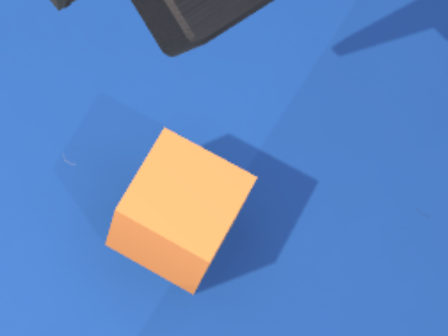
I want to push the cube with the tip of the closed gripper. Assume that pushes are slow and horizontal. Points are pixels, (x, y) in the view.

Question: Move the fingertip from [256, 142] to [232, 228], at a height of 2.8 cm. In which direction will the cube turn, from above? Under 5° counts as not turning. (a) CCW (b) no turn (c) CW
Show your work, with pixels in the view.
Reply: In the view, it goes mostly down.
The center of mass is at [179, 212]. Projected to the push's height, it's at [180, 207].
The push's line passes right of the center of mass.
Pushing down, right of the center of mass, turns it clockwise.
Answer: c
